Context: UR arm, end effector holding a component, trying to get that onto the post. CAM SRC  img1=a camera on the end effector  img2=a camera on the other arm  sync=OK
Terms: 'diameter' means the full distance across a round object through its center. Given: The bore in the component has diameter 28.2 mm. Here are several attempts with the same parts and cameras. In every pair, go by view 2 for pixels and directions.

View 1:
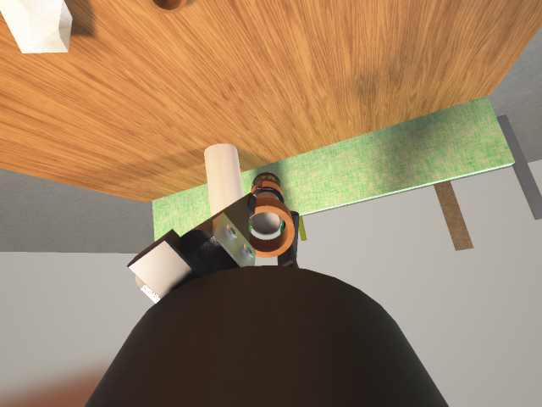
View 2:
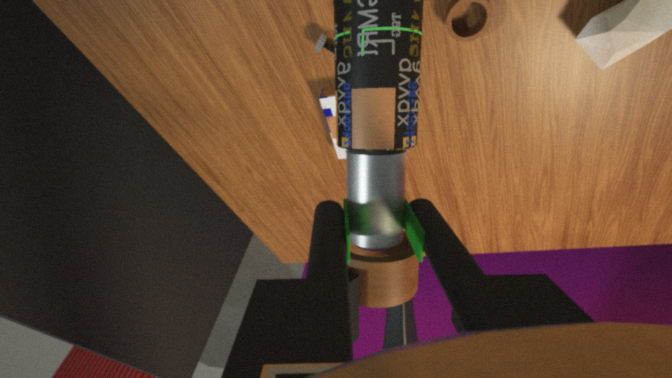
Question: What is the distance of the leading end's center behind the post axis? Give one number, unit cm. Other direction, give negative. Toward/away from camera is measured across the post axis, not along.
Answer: 0.0

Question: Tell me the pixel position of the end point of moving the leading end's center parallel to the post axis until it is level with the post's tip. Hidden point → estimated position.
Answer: (374, 240)

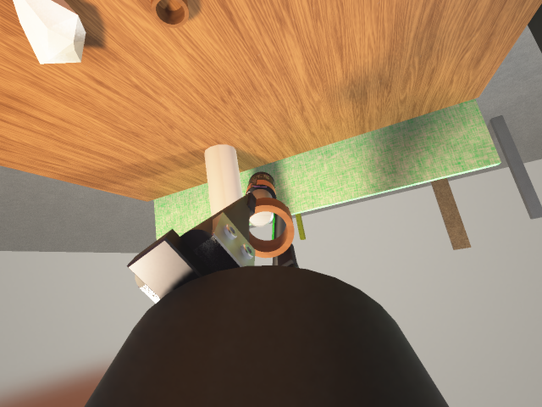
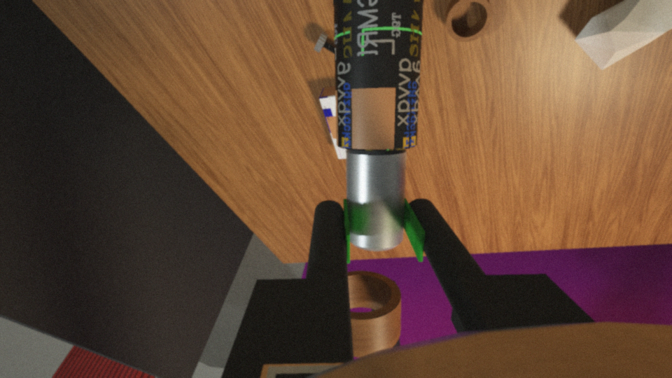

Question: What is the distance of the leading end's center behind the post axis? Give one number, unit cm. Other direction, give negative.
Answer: 0.4

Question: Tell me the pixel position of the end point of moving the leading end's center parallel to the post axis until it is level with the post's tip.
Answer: (360, 236)

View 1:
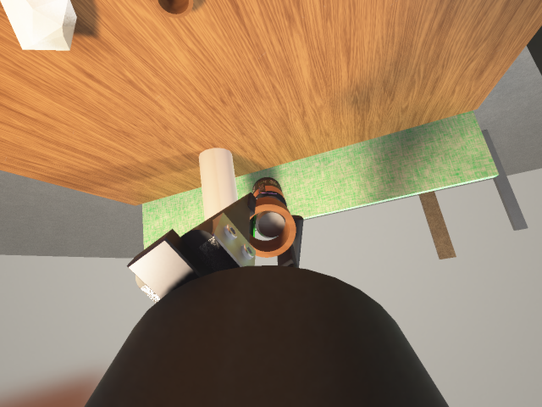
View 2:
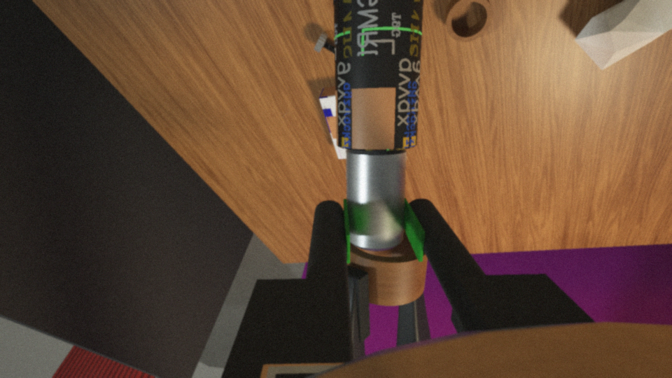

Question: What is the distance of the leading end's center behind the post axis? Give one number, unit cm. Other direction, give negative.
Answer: 0.3

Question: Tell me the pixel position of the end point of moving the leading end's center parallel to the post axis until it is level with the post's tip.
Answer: (384, 238)

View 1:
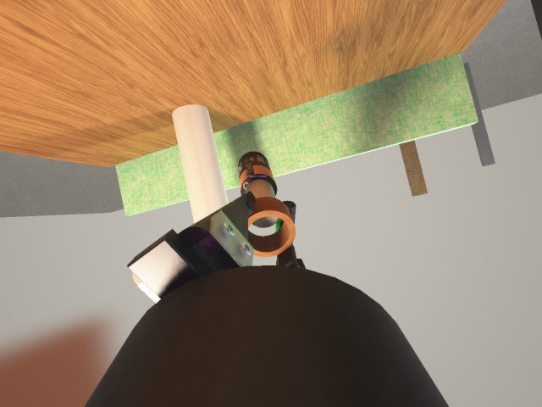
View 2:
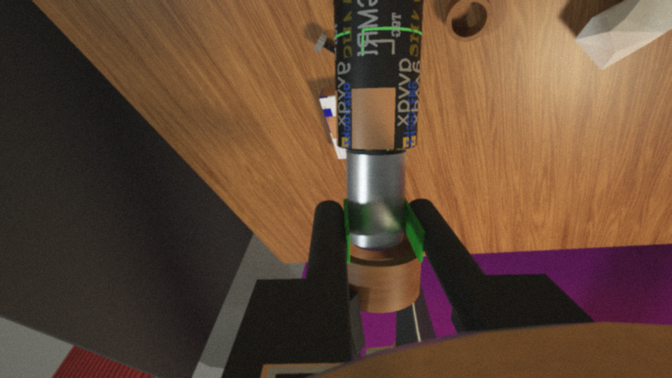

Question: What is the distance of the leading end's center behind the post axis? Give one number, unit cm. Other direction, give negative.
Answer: -0.3

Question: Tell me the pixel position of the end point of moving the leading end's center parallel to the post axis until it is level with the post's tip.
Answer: (375, 244)
